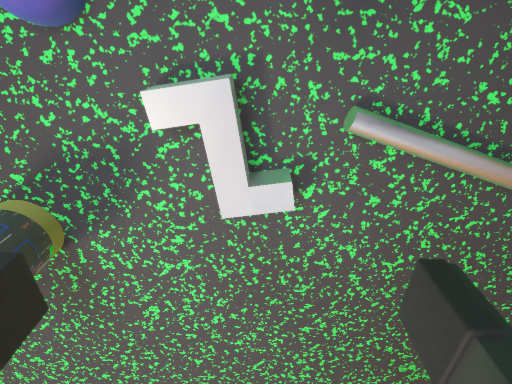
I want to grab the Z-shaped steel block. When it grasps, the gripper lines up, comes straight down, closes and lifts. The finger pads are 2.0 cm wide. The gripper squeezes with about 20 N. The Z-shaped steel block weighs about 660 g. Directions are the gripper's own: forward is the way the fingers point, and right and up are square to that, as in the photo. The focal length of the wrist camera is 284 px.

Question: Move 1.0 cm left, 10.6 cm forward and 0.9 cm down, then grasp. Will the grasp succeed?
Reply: No.
